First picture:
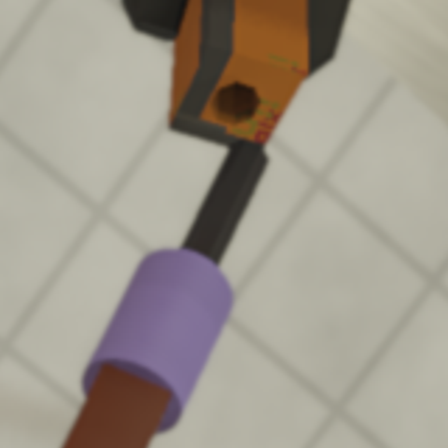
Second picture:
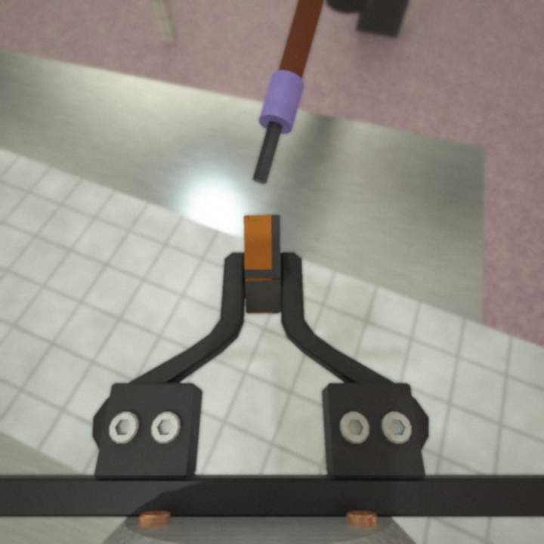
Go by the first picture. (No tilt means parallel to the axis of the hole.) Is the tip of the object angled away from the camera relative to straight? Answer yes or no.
no

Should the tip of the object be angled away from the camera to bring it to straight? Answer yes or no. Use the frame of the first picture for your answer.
yes

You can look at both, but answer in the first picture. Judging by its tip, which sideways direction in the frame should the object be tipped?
Left

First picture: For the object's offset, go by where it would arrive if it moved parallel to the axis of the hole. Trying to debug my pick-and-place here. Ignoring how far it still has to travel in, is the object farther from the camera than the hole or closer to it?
Closer

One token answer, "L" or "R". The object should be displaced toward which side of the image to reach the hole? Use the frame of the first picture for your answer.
L

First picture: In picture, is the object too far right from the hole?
Yes
